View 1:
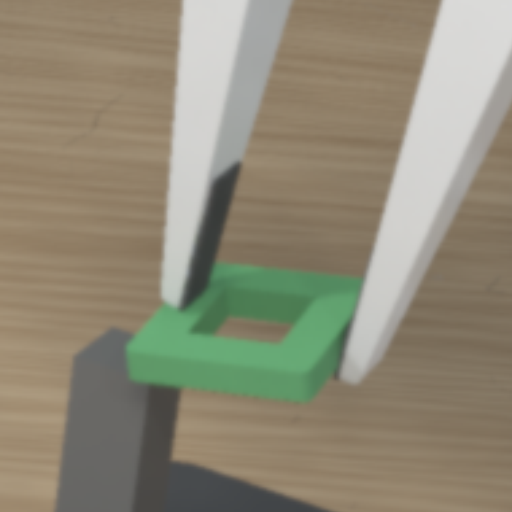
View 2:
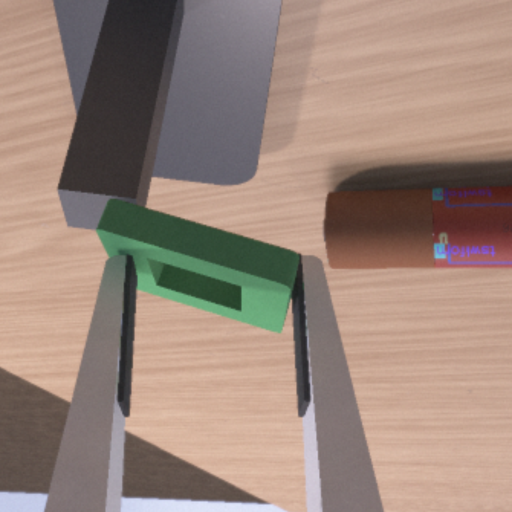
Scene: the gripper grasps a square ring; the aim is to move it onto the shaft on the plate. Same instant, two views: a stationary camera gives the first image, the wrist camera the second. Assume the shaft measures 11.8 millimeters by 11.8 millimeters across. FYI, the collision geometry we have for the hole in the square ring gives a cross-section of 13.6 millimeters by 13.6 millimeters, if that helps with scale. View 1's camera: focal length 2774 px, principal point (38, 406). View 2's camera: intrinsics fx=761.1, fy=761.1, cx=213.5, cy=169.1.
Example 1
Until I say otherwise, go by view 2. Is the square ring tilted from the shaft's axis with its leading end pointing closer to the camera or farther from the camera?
closer

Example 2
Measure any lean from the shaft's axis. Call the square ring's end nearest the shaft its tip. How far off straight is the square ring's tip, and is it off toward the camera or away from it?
9°, toward the camera

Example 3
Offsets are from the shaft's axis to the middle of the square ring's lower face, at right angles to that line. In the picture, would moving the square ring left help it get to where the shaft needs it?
Yes

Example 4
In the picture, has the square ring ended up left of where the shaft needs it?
No

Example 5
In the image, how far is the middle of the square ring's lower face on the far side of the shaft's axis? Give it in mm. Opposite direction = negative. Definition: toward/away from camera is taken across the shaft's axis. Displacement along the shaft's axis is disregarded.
-4.5

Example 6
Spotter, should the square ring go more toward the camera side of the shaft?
No

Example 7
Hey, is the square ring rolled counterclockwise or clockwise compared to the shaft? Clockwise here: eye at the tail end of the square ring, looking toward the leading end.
counterclockwise

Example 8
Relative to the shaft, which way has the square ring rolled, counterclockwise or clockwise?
counterclockwise

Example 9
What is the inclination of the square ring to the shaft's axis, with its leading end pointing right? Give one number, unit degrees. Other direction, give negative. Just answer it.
10

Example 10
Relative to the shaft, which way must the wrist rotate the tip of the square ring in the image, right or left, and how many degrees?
Left, 10 degrees

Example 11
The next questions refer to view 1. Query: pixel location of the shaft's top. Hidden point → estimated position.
(130, 353)

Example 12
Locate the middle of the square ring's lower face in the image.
(255, 345)

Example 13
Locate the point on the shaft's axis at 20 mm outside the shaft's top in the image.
(148, 222)

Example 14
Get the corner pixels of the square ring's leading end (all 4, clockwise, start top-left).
(205, 290), (381, 310), (310, 405), (126, 381)

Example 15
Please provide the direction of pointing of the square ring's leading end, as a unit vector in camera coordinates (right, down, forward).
[0.13, 0.86, 0.49]

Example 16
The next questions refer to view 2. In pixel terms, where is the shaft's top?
(100, 213)

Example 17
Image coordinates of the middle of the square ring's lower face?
(206, 255)

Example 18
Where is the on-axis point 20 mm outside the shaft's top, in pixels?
(71, 337)

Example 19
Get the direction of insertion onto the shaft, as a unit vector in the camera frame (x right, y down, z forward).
[0.12, -0.84, 0.53]

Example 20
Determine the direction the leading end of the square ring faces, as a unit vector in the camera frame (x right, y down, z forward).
[0.31, -0.87, 0.39]

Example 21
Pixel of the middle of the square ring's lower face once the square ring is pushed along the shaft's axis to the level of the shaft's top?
(211, 219)

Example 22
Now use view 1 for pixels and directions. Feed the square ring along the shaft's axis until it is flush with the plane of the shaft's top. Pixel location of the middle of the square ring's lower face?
(249, 384)

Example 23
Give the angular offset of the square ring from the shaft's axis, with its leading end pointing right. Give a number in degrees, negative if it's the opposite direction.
13

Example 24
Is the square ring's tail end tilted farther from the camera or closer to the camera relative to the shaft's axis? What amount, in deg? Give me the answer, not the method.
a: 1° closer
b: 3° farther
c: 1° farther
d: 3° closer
d

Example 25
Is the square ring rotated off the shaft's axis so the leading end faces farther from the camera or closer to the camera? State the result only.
farther

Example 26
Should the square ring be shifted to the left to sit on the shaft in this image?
Yes
